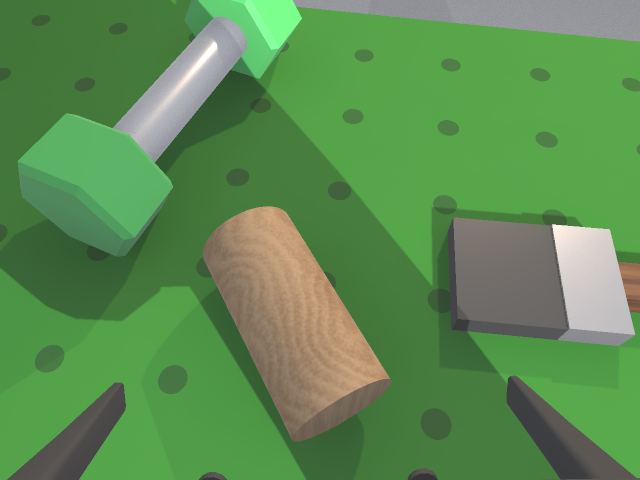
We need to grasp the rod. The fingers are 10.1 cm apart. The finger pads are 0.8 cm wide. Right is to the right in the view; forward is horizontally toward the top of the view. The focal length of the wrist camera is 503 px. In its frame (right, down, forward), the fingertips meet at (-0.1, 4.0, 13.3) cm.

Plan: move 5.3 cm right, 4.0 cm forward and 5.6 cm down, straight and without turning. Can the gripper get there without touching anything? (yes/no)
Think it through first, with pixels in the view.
Path of the gripper's tip: (316, 392) to (450, 330)
Height above the table: 7.2 cm to 1.6 cm
After 5.7 cm, a finger hits the rod at (271, 356).
Answer: no
